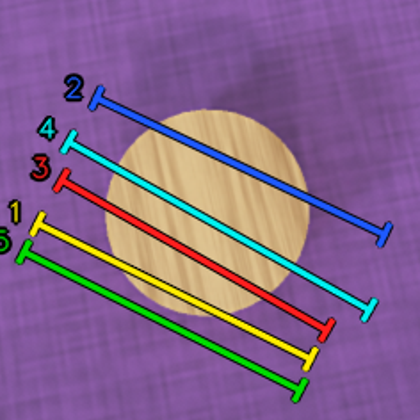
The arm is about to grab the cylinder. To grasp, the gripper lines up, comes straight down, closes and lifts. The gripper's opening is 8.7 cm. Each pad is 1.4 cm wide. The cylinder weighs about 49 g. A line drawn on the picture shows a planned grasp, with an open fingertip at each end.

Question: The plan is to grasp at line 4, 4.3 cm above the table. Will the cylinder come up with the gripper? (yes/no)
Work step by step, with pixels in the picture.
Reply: Open fingertips: [68, 141] and [369, 309]
Way in: clear.
Between the pads: nothing. They close 0.8 cm short of it.
Answer: no
